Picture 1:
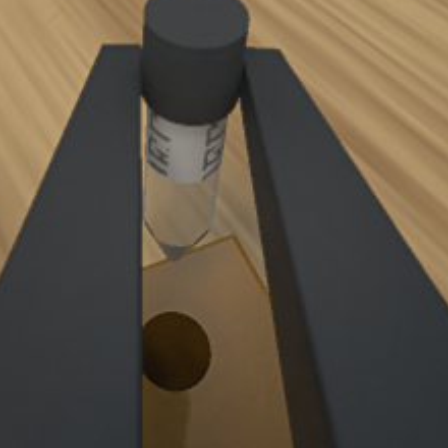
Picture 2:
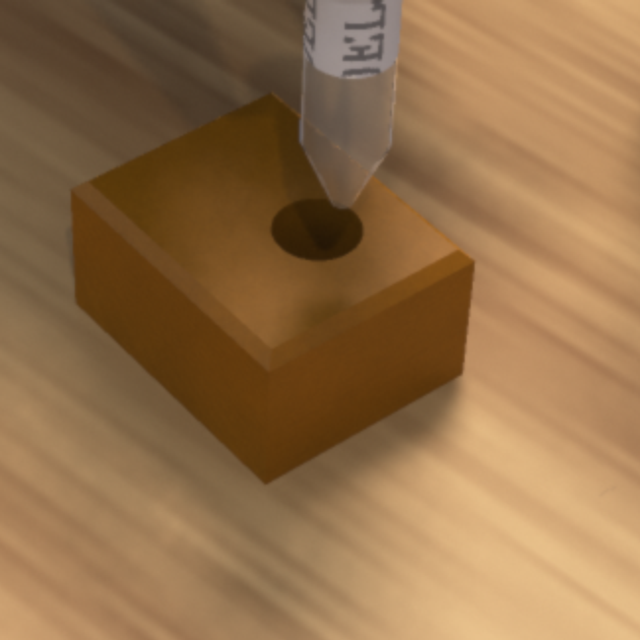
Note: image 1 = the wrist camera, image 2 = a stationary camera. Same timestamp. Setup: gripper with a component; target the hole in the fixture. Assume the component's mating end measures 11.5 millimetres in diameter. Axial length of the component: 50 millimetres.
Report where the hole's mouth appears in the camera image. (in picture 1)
(173, 349)

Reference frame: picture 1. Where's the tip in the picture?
(173, 253)

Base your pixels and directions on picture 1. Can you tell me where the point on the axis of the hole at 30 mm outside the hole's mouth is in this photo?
(185, 233)

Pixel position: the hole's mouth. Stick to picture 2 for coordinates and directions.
(317, 229)

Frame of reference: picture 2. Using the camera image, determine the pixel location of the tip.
(342, 201)

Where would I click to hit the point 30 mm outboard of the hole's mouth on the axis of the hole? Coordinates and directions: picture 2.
(325, 50)

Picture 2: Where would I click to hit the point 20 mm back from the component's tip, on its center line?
(349, 78)

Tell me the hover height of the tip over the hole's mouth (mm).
12.4

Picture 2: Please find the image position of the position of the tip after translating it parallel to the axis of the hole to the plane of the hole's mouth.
(338, 272)

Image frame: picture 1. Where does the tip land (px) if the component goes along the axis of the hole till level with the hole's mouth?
(169, 297)

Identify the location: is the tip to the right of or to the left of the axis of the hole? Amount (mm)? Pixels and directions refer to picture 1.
1.5 mm left

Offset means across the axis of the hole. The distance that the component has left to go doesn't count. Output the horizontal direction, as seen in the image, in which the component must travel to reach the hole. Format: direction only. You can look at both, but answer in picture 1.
right

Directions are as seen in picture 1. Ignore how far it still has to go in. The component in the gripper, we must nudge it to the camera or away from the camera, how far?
To the camera, 8.6 mm.

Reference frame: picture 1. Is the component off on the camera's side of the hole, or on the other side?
the other side

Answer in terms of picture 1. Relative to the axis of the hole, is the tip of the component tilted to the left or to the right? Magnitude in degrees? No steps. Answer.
0°

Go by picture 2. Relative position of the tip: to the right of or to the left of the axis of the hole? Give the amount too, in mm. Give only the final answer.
3.1 mm right

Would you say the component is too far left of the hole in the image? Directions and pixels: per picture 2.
No
